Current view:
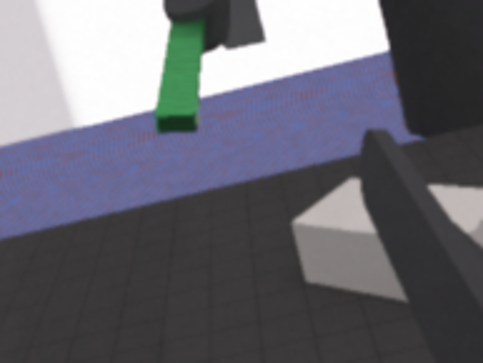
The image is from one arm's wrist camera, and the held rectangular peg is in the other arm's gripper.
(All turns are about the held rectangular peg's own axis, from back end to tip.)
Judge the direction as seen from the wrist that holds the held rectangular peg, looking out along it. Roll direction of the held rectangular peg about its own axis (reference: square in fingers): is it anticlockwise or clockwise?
Anticlockwise

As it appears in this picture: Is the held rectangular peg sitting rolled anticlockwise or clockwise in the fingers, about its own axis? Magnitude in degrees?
Clockwise, 11°
